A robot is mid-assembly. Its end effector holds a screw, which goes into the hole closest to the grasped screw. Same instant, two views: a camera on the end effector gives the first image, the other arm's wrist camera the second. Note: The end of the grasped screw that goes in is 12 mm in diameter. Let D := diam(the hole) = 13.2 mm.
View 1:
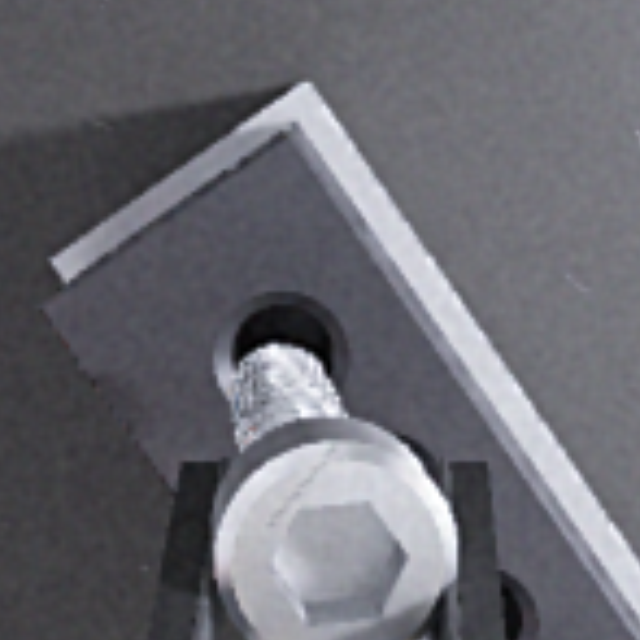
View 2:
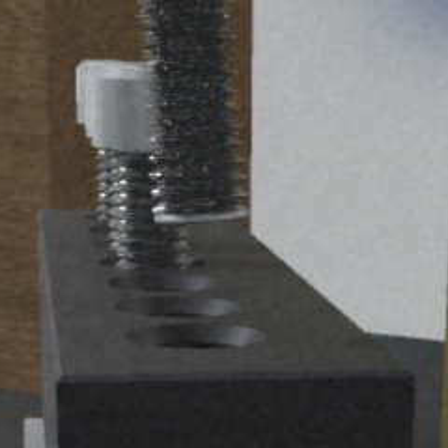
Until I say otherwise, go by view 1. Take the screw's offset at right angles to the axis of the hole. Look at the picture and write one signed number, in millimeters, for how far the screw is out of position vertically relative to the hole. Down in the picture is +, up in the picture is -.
+2 mm

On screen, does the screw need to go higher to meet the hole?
Yes

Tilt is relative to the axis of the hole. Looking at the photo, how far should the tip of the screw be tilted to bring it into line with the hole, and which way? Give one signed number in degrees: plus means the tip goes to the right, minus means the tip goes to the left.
5°
